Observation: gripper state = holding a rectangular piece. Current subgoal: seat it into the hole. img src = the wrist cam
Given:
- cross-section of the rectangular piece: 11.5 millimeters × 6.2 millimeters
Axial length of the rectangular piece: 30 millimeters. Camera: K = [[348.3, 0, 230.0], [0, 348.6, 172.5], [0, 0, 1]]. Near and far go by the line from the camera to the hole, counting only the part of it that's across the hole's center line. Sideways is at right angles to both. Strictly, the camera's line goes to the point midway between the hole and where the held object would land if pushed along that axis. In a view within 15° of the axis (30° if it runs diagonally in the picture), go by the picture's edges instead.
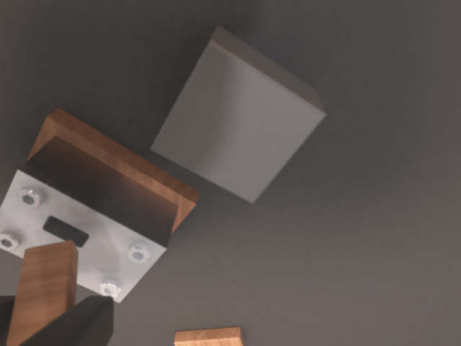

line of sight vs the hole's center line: 49°
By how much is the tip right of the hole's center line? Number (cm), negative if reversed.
-0.04
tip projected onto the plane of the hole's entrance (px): (63, 232)
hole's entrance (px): (66, 232)
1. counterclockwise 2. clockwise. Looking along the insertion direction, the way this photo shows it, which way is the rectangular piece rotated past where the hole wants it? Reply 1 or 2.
1
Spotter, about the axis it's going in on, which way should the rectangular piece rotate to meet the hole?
Clockwise
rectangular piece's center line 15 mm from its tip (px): (45, 303)
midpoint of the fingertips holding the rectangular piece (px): (57, 313)
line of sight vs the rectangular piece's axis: 54°
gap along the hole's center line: 0.62 cm
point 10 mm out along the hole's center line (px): (47, 259)
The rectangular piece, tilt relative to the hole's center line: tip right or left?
left
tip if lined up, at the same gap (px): (55, 248)
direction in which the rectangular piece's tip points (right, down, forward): [-0.25, -0.68, 0.69]
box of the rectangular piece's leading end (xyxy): [28, 240, 75, 257]
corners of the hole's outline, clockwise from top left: (49, 214), (90, 235), (81, 248), (41, 229)
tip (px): (52, 249)
